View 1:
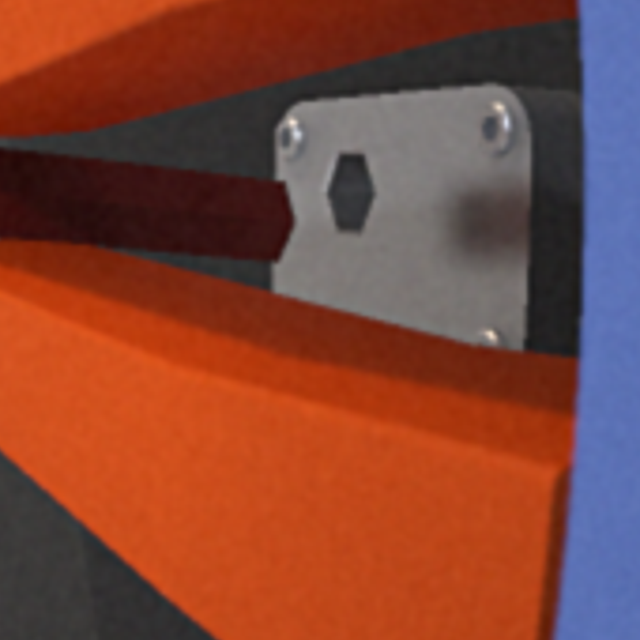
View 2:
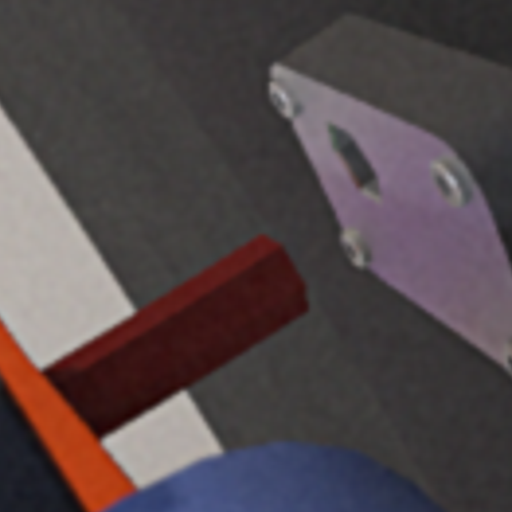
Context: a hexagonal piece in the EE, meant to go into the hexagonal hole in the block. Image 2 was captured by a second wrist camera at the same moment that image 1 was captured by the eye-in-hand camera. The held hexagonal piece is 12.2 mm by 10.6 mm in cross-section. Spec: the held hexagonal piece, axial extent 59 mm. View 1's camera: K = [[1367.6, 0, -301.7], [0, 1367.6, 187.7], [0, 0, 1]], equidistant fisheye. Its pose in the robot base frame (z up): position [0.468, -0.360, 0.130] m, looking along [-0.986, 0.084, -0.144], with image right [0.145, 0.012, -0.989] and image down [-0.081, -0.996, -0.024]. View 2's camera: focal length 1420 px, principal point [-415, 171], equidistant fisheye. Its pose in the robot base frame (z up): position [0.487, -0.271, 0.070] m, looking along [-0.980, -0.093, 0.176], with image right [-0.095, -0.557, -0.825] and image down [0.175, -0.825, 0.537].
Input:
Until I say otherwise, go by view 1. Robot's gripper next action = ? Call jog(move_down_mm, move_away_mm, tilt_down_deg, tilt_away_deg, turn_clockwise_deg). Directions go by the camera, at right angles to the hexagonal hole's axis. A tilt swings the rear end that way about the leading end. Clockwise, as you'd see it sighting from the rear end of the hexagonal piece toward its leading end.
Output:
jog(-4.2, 6.7, 4, 4, 0)
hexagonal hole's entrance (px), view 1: [347, 192]
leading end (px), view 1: [269, 221]
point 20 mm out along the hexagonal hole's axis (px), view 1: [230, 189]
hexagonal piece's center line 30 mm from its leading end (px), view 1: [73, 201]
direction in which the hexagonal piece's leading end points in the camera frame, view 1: [0.97, 0.09, 0.21]
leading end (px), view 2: [285, 272]
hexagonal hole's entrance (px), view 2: [354, 163]
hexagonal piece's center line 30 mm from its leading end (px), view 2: [98, 388]
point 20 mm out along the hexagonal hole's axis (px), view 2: [240, 242]
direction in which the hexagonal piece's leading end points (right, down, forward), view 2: [0.86, -0.50, -0.09]
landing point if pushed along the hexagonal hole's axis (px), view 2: [388, 200]
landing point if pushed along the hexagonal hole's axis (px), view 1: [374, 223]
